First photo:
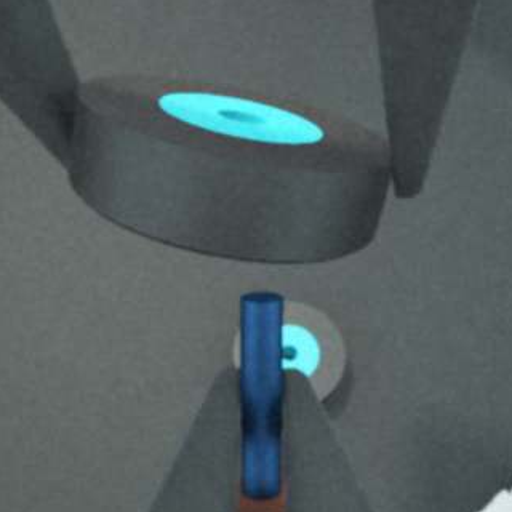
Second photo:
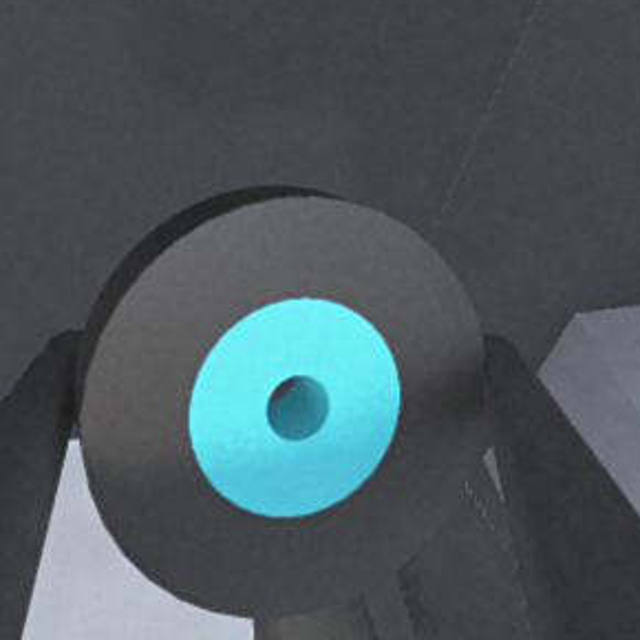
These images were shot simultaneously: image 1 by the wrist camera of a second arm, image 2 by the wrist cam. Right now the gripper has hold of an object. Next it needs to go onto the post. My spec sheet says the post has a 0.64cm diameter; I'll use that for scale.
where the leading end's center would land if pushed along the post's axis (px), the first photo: [226, 296]
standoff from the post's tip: 14.6 mm

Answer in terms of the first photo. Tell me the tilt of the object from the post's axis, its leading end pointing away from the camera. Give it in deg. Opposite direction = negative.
12

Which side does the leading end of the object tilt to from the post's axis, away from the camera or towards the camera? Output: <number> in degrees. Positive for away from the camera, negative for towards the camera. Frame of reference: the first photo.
12
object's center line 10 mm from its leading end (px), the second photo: [292, 401]
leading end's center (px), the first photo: [225, 197]

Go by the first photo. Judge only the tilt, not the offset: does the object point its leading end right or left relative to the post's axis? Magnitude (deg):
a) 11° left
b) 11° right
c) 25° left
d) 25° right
a
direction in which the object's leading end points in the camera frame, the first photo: [-0.21, 0.91, 0.35]
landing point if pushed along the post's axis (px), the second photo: [267, 354]
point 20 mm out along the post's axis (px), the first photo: [262, 160]

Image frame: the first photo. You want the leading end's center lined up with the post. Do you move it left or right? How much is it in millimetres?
5.2 mm right
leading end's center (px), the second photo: [268, 373]

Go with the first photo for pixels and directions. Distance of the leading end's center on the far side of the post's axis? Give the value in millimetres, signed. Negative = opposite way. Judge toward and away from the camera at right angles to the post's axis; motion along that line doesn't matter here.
0.6

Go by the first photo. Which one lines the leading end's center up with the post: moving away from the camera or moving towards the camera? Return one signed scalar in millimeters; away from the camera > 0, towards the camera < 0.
-0.6
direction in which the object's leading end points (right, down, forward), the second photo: [-0.31, -0.03, 0.95]
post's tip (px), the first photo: [261, 297]
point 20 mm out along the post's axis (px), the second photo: [314, 370]
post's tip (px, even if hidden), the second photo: [306, 344]
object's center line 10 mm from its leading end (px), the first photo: [239, 130]
